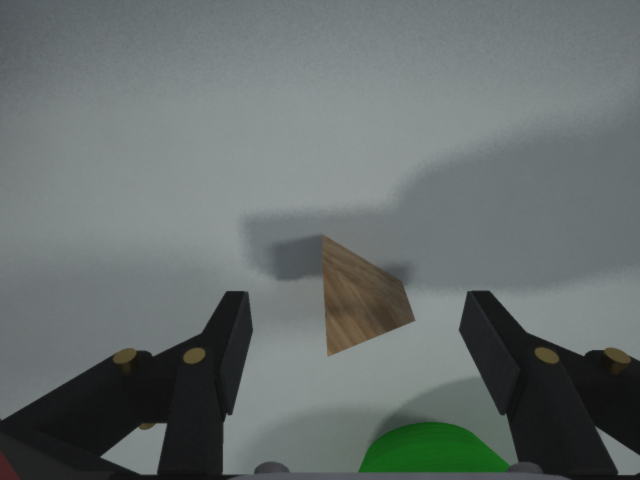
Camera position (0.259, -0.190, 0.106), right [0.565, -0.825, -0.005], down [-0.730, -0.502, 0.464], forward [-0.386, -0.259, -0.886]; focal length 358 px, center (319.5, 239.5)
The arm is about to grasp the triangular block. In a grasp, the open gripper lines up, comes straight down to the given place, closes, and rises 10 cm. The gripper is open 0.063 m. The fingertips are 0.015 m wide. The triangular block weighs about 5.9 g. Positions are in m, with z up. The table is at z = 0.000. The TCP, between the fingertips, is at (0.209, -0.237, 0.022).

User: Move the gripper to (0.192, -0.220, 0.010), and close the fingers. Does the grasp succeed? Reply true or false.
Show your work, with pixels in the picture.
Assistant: Open fingertips: (188, 298) and (378, 297)
Their height above the table: 0.010 m
Way in: a finger hits the triangular block at (385, 303).
Answer: false

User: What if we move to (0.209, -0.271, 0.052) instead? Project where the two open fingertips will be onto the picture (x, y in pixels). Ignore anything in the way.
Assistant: (349, 450) and (604, 450)

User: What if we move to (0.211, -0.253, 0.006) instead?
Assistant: (302, 300) and (484, 299)

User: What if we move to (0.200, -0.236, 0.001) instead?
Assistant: (247, 289) and (424, 288)
